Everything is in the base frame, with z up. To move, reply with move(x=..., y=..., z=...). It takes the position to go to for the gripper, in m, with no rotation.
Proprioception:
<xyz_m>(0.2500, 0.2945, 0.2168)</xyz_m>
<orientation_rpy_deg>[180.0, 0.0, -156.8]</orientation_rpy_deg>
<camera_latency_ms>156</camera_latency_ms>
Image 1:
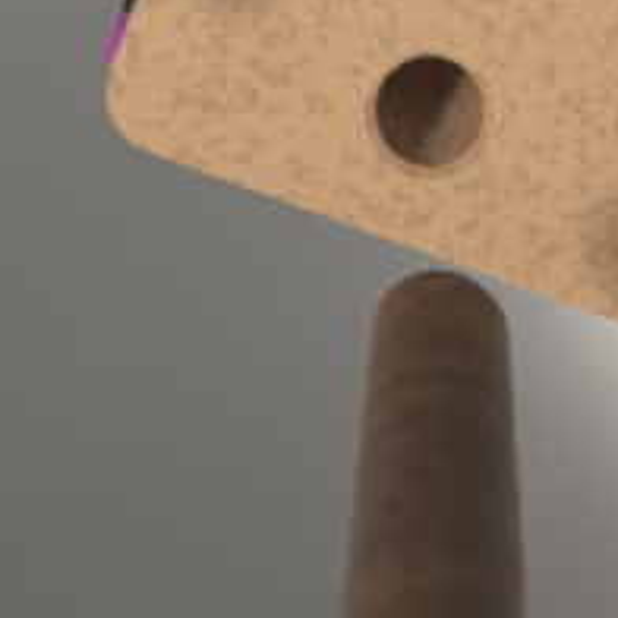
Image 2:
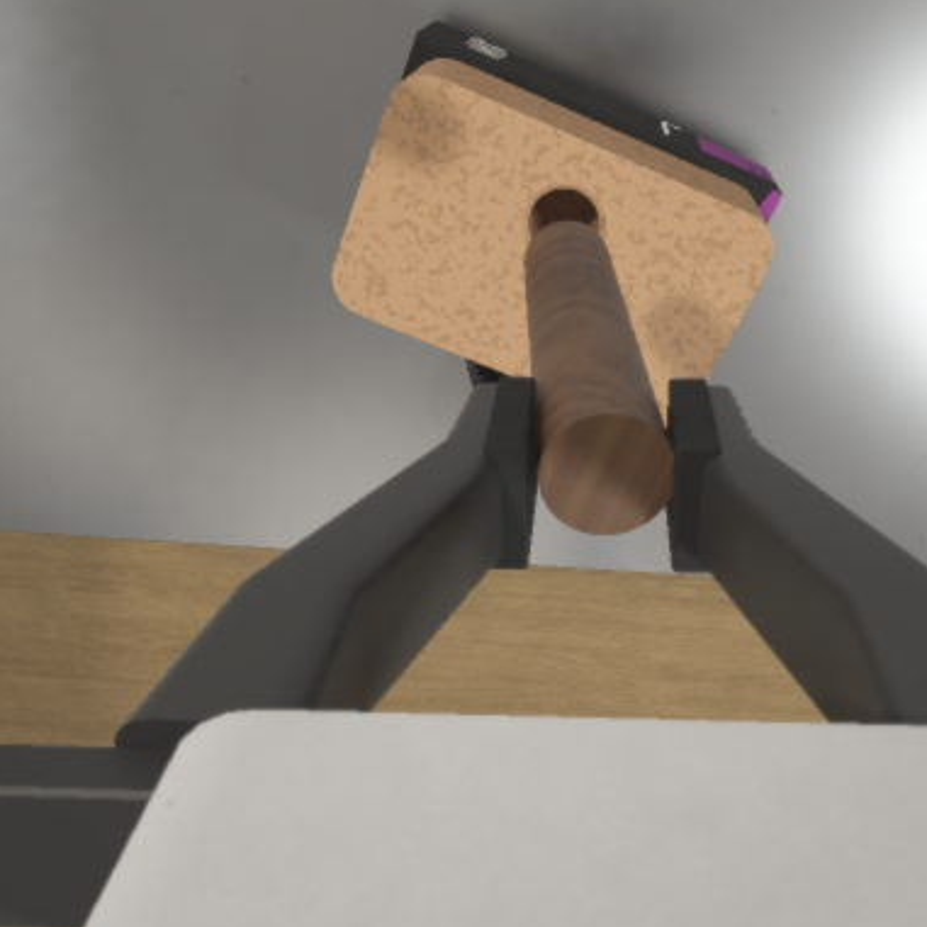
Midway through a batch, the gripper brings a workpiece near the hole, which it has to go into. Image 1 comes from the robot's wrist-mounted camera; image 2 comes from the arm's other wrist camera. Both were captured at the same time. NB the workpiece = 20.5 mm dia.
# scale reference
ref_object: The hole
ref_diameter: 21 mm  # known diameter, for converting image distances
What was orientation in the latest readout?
[180.0, 0.0, -156.8]

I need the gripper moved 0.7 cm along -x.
move(x=0.2430, y=0.2945, z=0.2168)
